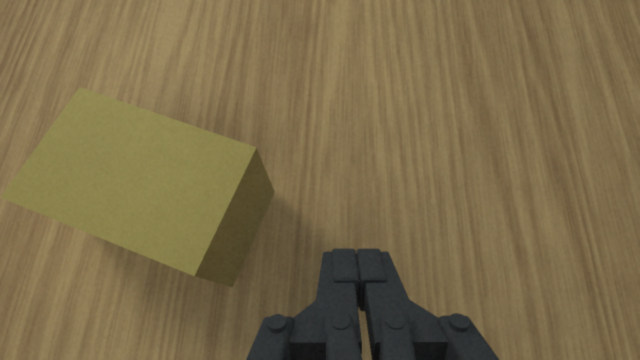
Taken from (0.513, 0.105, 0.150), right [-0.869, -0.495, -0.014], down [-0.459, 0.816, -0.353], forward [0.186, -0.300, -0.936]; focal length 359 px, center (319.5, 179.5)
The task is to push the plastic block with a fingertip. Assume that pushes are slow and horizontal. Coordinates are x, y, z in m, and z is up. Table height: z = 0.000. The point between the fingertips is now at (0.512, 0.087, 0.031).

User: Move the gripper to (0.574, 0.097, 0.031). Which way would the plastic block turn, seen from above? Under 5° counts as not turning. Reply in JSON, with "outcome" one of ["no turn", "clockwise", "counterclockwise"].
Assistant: {"outcome": "no turn"}

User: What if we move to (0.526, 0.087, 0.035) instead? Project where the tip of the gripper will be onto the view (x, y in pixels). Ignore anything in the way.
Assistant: (318, 240)
